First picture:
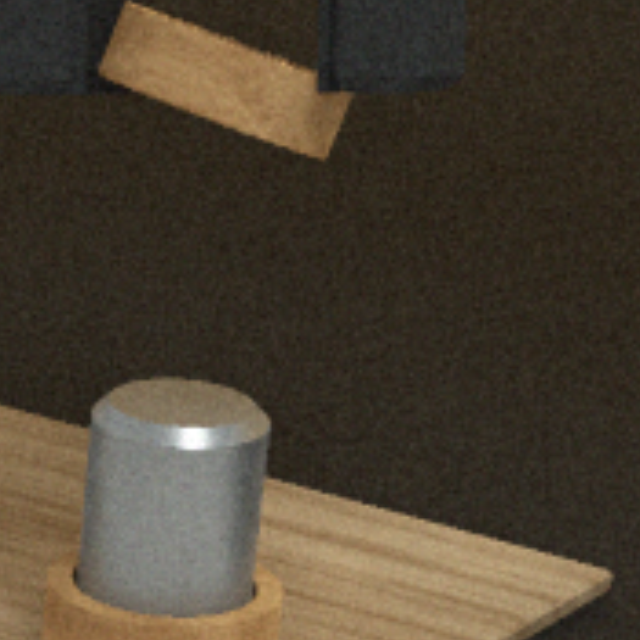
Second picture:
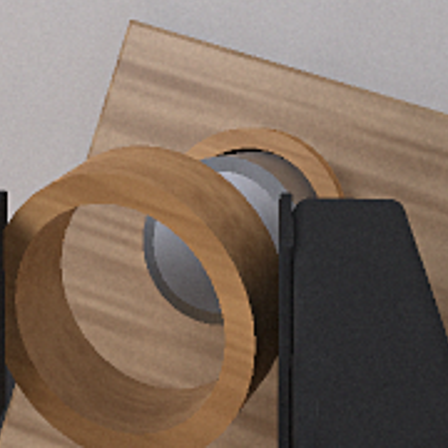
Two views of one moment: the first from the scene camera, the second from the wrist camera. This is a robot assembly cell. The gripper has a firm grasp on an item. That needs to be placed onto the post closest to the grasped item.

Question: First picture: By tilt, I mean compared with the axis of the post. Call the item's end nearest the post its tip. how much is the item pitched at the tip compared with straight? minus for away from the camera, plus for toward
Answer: +14°
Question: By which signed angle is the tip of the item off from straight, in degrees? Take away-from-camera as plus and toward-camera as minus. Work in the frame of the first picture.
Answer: -14°
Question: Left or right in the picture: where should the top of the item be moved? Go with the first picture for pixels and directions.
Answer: Left
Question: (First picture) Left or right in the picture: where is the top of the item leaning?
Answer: Right
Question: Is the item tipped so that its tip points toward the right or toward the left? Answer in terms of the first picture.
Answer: Its tip points toward the left.
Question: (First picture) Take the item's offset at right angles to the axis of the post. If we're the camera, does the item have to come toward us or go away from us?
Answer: toward us
